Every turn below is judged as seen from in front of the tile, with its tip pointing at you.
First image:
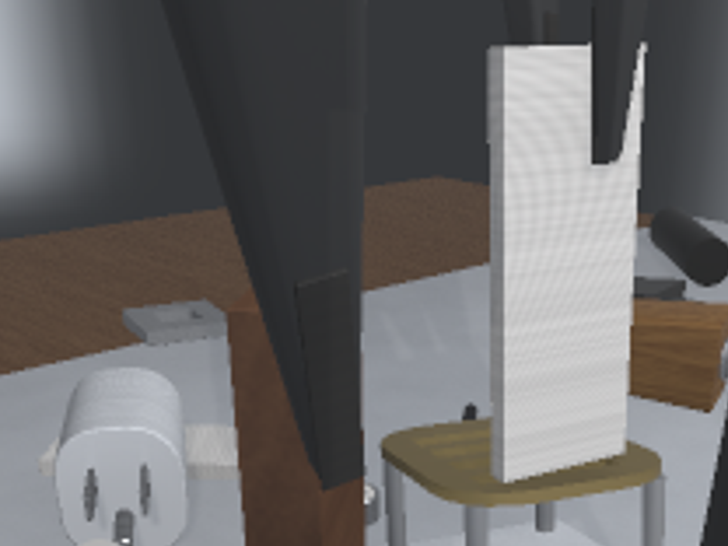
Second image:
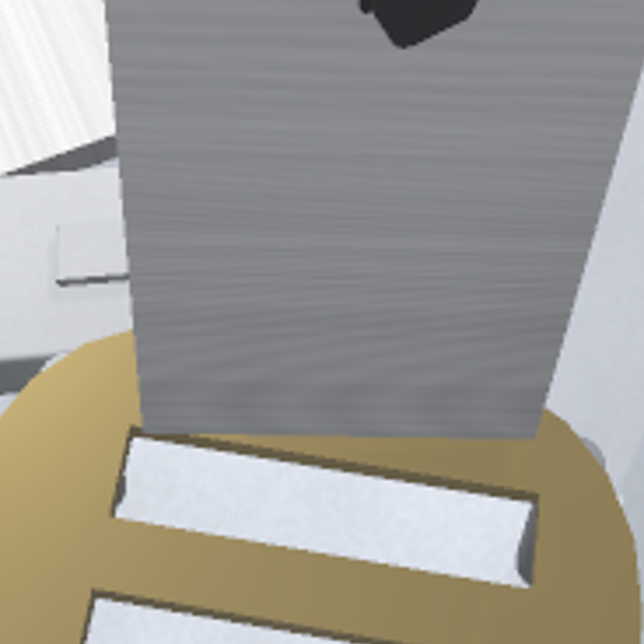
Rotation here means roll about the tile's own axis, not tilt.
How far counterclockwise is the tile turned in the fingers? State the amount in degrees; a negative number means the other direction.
29
